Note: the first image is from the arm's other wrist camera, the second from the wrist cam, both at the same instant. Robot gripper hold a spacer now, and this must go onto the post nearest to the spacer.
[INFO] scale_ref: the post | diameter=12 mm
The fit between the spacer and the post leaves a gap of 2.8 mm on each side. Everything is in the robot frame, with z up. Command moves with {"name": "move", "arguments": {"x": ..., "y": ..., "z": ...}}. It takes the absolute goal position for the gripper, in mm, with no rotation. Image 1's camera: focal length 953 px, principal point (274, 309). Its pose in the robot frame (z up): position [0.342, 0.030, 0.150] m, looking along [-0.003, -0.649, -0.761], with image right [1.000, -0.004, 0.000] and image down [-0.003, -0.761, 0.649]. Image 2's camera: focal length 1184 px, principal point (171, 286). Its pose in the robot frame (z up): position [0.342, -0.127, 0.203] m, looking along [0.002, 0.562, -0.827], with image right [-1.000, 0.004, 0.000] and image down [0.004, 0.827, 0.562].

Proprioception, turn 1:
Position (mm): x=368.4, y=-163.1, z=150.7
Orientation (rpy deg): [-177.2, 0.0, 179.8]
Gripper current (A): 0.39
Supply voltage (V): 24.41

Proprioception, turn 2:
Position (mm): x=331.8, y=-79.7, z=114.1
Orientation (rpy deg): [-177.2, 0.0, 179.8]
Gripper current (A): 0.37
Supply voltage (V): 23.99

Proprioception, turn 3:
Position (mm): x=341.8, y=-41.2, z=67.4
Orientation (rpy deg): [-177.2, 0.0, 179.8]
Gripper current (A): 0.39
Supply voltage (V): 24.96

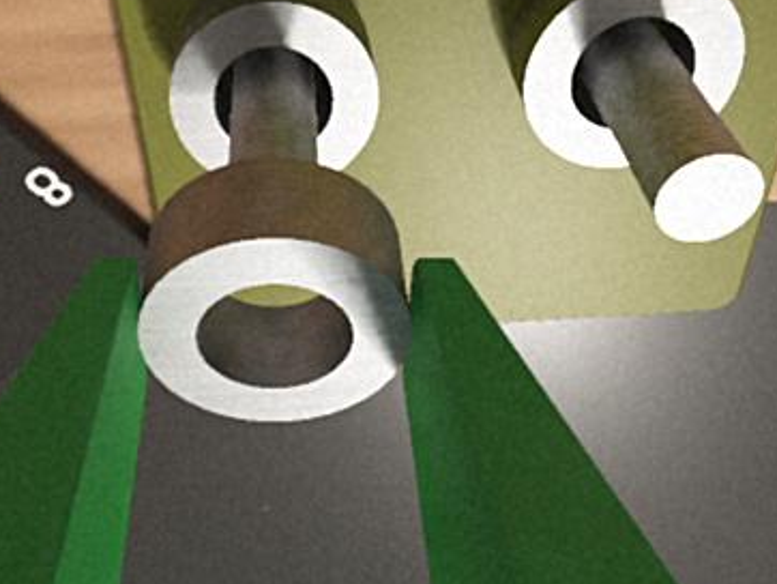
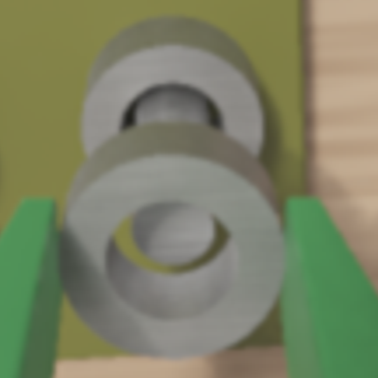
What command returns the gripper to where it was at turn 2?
{"name": "move", "arguments": {"x": 331.8, "y": -79.7, "z": 114.1}}
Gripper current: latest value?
0.39 A
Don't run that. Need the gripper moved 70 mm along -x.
{"name": "move", "arguments": {"x": 271.8, "y": -41.2, "z": 67.4}}
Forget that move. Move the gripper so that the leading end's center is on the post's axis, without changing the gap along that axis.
{"name": "move", "arguments": {"x": 341.7, "y": -38.5, "z": 67.4}}
